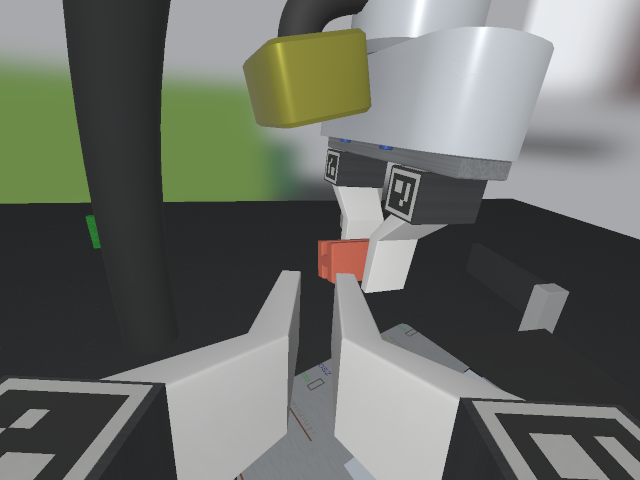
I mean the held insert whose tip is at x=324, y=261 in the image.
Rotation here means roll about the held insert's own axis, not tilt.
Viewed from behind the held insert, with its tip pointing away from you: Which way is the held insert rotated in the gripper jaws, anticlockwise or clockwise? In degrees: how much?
clockwise, 17°
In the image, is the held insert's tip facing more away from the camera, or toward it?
toward
